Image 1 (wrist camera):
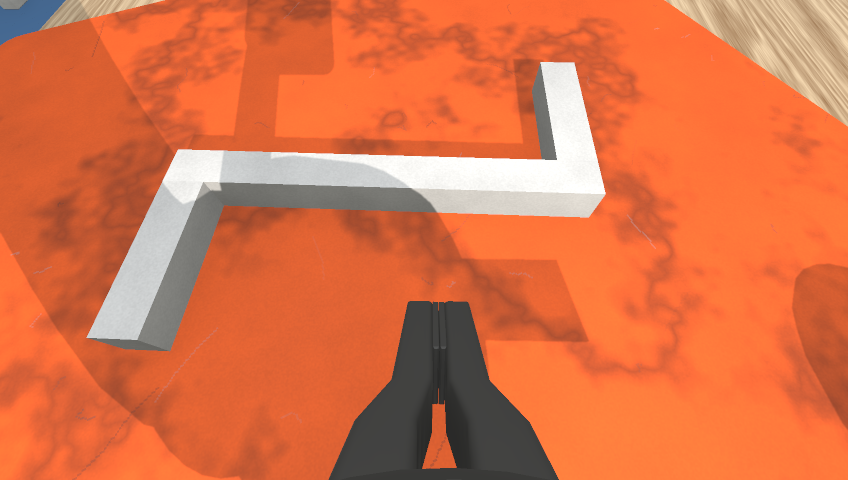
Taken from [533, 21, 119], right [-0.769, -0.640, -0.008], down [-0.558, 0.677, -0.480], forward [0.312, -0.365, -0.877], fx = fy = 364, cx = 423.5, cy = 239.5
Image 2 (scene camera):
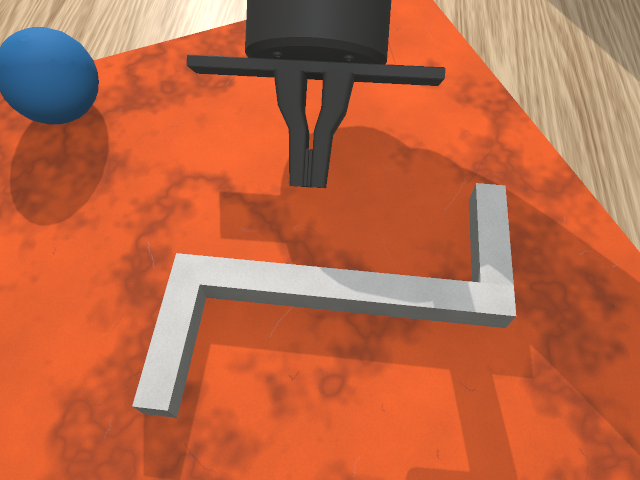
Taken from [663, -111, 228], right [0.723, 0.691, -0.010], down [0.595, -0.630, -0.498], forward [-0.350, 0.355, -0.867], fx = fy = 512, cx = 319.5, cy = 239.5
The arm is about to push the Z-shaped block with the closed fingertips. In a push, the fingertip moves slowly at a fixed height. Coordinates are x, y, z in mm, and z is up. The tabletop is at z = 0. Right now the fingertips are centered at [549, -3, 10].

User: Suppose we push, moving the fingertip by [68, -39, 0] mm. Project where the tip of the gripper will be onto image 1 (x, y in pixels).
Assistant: [366, 144]

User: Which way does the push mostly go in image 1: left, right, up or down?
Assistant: up

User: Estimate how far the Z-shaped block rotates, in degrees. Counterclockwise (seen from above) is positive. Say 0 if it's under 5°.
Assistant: 0
